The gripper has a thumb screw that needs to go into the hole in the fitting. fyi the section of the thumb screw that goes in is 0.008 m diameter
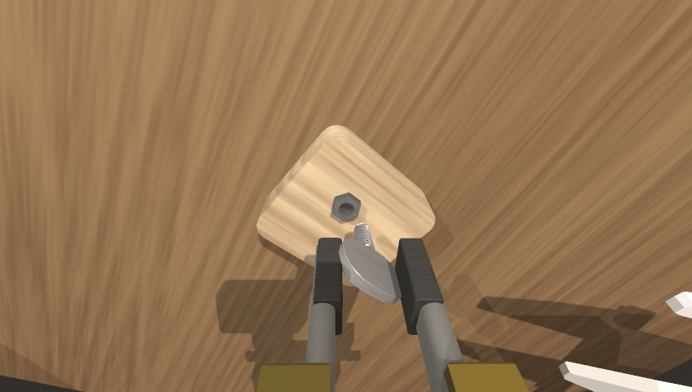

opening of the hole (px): (346, 209)
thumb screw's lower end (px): (361, 228)
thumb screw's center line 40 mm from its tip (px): (376, 290)
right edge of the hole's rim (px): (354, 208)
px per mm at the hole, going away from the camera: 1.6
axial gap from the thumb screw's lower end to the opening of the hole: 9.2 mm
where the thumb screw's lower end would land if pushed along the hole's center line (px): (360, 218)
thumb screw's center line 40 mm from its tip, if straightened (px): (368, 290)
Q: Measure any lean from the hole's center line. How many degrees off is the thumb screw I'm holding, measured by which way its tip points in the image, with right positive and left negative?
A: -4.6°
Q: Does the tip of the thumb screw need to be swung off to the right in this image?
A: Yes.
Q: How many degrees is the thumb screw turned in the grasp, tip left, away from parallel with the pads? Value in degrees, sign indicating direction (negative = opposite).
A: +4.6
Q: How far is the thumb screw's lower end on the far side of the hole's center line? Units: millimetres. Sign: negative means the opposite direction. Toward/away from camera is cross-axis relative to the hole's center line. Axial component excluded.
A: +6.6
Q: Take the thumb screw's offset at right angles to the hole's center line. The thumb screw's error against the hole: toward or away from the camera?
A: Away
